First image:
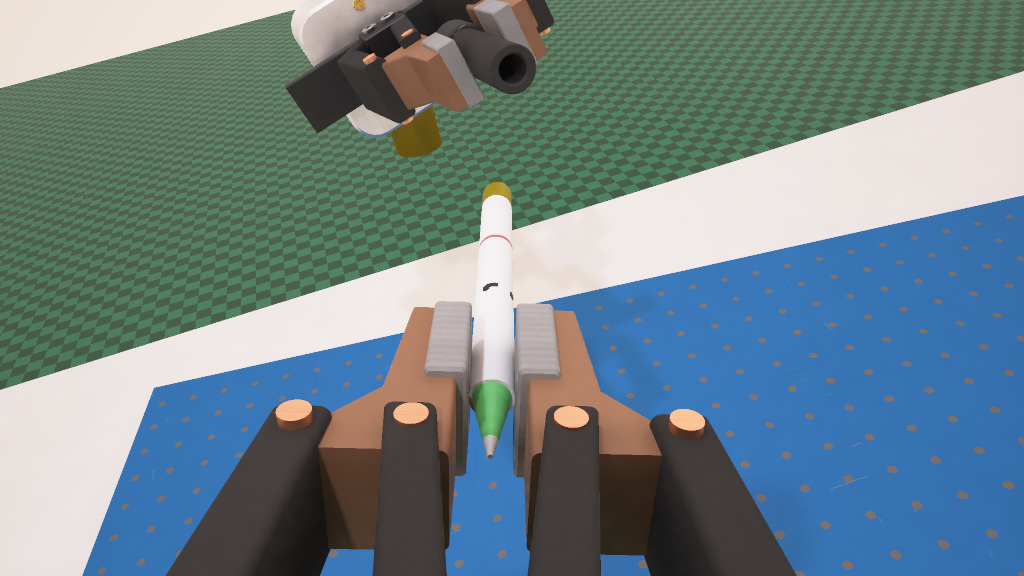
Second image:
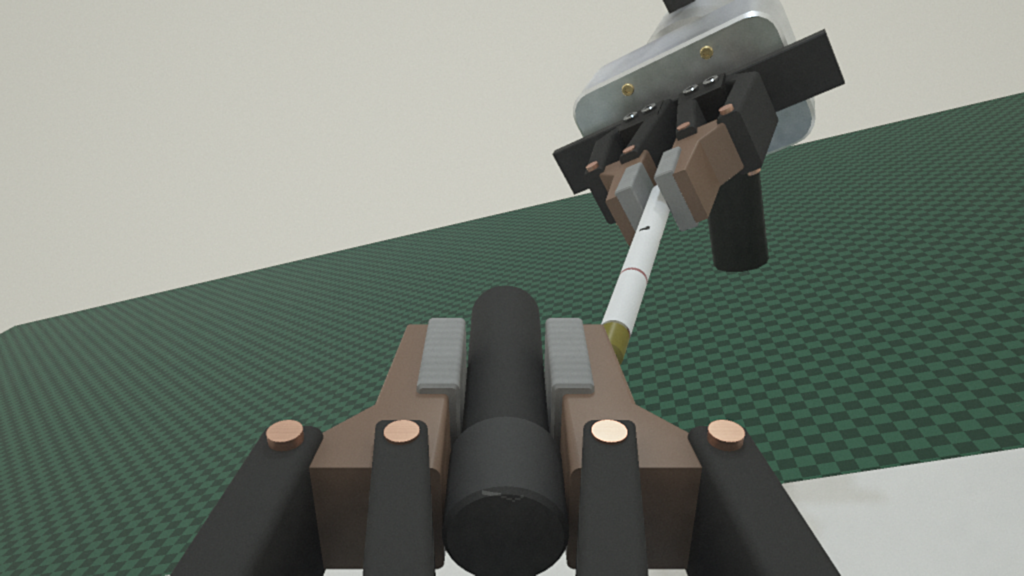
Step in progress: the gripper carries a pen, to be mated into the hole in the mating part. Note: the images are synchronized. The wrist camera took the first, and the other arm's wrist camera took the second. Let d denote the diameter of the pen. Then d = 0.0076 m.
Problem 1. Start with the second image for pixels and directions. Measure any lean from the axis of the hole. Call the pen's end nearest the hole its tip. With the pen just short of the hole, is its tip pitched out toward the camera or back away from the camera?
Back away from the camera
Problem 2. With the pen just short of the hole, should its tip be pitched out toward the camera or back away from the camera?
Out toward the camera
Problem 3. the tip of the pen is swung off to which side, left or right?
left
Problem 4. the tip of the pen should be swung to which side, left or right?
right
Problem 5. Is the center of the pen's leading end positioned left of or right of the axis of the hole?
Right
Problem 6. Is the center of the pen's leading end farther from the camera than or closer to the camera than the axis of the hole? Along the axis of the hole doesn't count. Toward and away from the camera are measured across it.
Farther
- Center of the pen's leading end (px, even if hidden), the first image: (497, 194)
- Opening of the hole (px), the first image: (513, 69)
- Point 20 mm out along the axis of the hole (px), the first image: (539, 80)
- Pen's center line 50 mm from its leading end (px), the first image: (494, 279)
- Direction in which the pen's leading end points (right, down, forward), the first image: [0.00, -0.47, 0.88]
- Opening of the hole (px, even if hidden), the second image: (505, 314)
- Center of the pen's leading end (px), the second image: (606, 358)
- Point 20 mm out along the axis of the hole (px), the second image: (505, 271)
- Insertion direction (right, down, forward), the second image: [0.00, 0.45, -0.89]
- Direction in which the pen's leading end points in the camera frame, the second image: [-0.31, 0.51, -0.80]
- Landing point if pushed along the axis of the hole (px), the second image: (615, 401)
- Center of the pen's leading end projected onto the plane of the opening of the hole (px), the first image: (478, 177)
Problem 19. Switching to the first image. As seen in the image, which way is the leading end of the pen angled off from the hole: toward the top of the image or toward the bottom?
top
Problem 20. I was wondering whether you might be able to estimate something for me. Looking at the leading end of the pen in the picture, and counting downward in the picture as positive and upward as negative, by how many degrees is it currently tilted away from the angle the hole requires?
-4°
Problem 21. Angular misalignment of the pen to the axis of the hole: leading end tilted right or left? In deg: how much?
Right, 18°
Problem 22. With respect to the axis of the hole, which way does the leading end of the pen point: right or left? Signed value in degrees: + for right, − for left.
18
